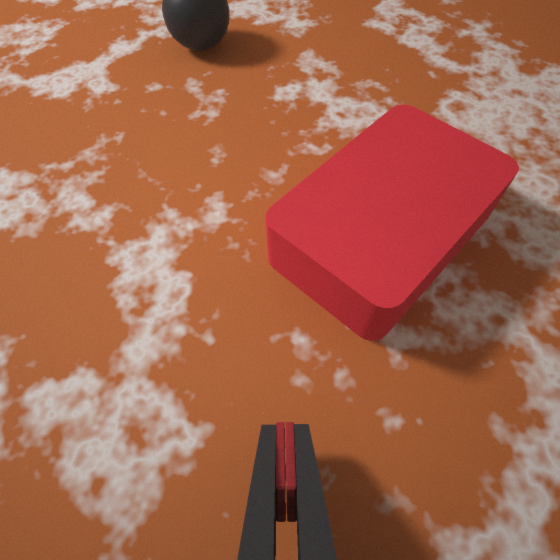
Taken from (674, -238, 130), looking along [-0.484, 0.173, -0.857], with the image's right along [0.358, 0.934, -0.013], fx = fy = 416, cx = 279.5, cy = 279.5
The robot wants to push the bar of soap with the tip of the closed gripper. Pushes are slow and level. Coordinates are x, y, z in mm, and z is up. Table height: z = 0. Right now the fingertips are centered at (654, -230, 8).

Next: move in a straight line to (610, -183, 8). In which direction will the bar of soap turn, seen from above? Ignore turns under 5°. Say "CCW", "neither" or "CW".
neither

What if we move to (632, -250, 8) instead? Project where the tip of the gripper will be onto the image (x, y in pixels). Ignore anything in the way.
(195, 389)
